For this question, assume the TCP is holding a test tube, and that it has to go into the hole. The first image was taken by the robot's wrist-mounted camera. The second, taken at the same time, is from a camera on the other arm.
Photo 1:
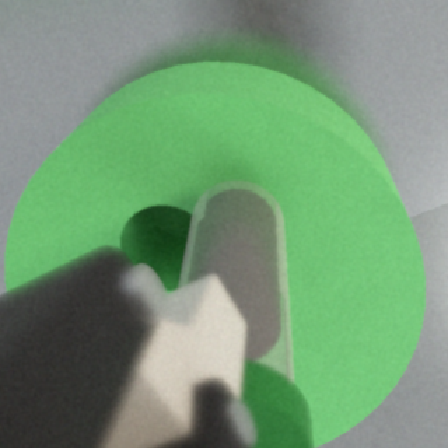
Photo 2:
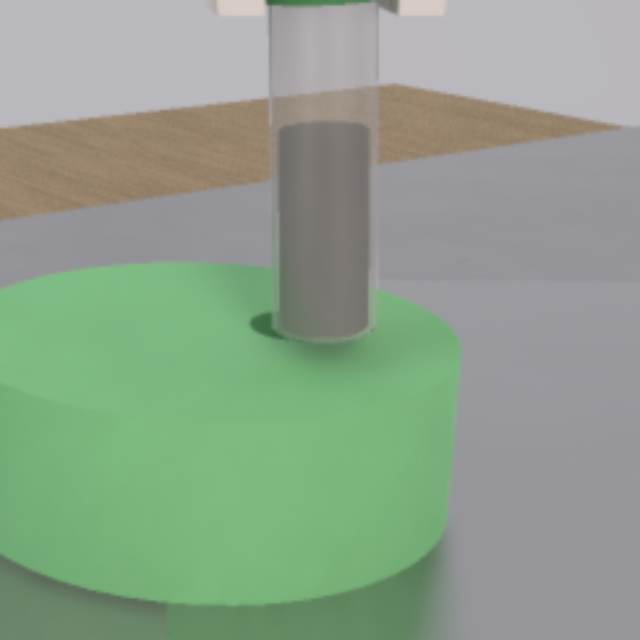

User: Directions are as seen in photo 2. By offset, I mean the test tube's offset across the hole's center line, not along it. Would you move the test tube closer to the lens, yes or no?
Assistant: No
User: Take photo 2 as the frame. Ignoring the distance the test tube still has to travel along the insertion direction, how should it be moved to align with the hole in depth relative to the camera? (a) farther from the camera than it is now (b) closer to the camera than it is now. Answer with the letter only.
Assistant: a
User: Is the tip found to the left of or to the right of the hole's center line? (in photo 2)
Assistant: Right
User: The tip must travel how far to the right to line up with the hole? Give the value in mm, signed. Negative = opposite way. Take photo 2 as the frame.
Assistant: -5
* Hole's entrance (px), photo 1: (167, 250)
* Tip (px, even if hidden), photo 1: (238, 223)
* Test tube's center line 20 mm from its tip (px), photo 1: (235, 267)
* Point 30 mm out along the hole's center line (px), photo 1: (145, 313)
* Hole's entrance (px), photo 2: (301, 325)
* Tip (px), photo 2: (324, 330)
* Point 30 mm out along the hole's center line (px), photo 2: (308, 188)
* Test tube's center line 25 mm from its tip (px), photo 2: (323, 208)
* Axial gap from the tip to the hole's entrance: 5 mm
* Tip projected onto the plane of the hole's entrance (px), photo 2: (322, 356)
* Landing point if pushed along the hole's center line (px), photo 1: (239, 213)
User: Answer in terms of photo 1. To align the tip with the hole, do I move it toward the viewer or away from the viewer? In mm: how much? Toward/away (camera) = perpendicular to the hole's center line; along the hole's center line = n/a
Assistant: 14 mm away
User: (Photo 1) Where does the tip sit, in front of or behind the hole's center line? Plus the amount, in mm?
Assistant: 14 mm in front
